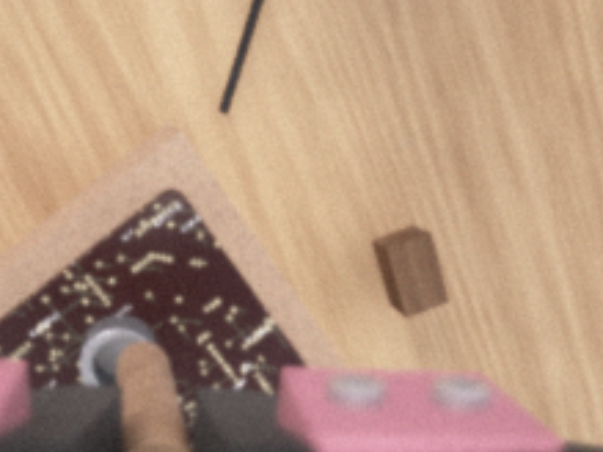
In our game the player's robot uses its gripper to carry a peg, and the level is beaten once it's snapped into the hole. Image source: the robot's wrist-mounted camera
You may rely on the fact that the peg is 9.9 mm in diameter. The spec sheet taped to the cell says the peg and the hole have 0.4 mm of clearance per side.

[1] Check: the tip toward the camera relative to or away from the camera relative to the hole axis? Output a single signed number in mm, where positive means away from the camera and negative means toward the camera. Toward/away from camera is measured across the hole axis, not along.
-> -2.3
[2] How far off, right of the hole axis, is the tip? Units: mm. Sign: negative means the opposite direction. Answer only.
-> +4.5
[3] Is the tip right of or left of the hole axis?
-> Right
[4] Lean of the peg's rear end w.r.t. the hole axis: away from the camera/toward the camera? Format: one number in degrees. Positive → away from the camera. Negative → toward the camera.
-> +0.1
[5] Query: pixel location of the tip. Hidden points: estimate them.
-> (142, 366)
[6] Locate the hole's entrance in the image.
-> (119, 368)
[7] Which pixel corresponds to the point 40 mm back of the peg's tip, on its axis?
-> (155, 444)
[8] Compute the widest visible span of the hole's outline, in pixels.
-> 54 px
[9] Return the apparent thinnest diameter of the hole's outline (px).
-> 51 px
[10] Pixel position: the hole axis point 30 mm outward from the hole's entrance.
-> (114, 420)
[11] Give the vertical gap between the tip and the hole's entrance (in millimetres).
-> 5.7 mm
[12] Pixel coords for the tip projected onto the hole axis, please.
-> (118, 376)
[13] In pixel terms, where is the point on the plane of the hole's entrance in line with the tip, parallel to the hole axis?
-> (142, 358)
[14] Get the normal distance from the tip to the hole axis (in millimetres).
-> 5.1 mm
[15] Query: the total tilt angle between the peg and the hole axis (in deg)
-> 2.5 degrees
